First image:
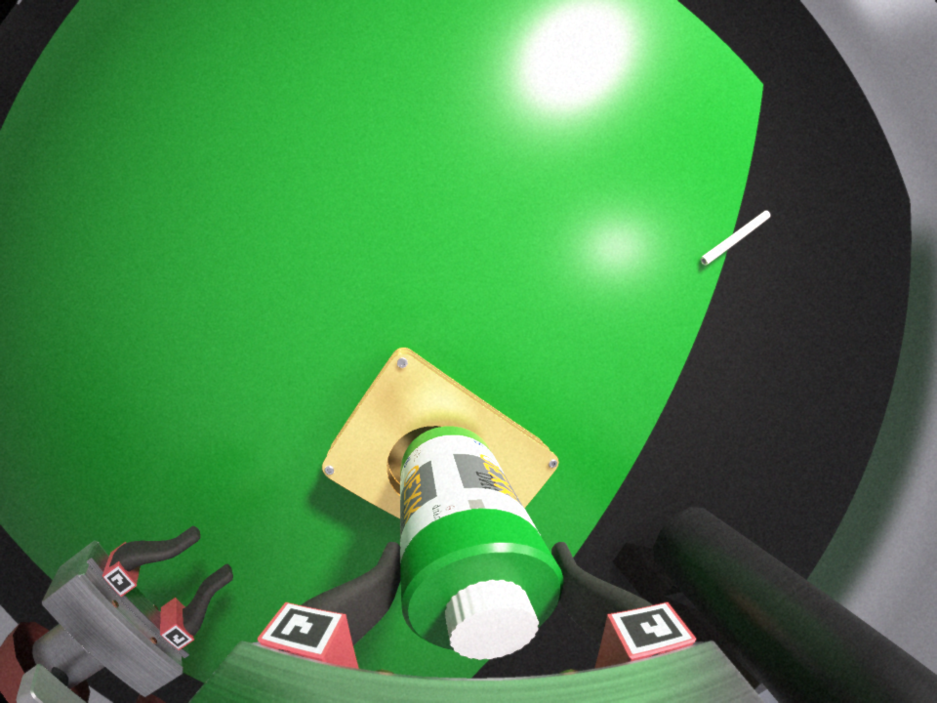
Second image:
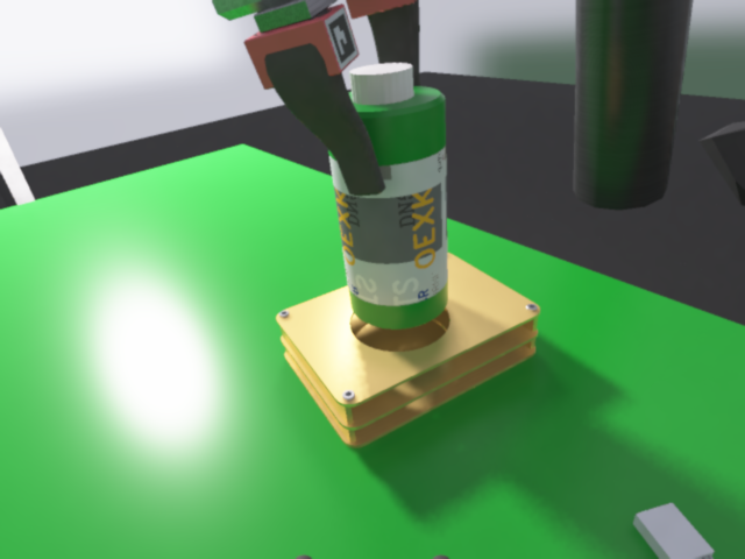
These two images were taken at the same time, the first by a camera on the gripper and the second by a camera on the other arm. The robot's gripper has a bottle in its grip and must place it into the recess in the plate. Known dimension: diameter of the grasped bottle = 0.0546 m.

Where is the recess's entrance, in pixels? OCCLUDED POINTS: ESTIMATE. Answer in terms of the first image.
(433, 469)
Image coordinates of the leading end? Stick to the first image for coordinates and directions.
(447, 468)
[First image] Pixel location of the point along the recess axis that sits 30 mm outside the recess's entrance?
(437, 494)
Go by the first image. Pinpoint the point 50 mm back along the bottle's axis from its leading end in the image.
(459, 514)
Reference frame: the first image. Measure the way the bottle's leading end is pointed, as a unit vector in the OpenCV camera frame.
[-0.18, -0.15, 0.97]
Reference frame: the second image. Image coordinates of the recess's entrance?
(399, 319)
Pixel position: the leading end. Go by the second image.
(399, 301)
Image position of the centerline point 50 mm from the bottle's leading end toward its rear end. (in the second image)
(392, 220)
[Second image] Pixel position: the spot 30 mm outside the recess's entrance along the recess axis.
(396, 272)
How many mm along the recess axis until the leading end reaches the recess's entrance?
5.8 mm
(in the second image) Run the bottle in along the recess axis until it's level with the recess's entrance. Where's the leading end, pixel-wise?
(399, 310)
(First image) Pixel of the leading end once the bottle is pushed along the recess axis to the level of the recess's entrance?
(446, 464)
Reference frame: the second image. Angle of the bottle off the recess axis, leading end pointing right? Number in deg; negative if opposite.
0.7
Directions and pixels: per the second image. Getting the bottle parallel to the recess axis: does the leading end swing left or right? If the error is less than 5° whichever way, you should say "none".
none
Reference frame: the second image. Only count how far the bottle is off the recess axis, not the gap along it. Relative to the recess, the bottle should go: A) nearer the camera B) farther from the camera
A
